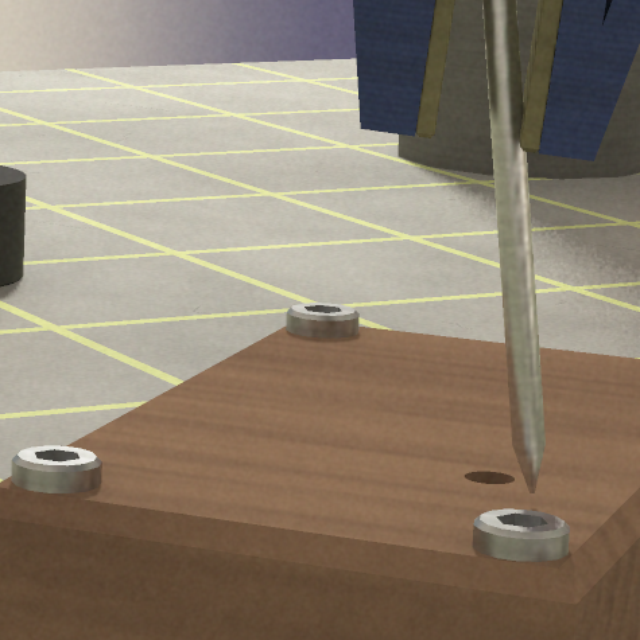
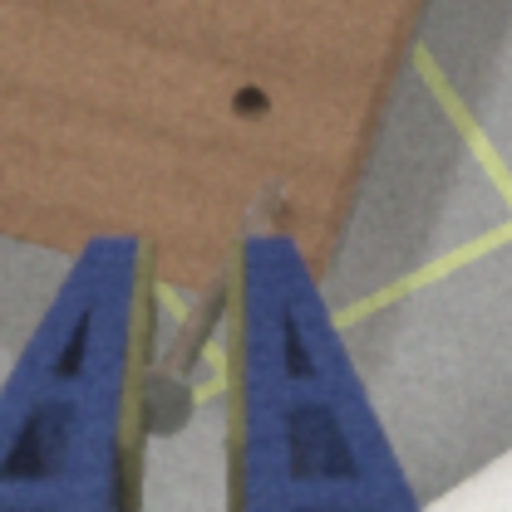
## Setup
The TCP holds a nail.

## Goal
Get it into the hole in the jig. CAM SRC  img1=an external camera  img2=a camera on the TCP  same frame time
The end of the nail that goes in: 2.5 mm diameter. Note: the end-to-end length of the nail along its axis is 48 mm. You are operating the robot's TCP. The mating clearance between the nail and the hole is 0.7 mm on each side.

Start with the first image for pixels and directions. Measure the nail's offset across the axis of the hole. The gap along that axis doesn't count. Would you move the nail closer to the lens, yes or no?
No
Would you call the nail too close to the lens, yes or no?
Yes
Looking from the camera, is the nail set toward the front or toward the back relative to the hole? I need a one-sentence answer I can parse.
It is set toward the front.
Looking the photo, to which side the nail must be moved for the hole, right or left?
Left
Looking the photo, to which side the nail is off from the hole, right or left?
Right
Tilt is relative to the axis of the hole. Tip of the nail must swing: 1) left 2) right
1
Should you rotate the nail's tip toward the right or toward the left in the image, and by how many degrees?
Toward the left, 7.1°
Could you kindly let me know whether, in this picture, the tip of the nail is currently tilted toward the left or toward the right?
The tip is tilted toward the right.
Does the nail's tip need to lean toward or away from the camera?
It needs to lean away from the camera.
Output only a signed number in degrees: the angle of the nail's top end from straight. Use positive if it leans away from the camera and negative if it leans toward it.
3.8
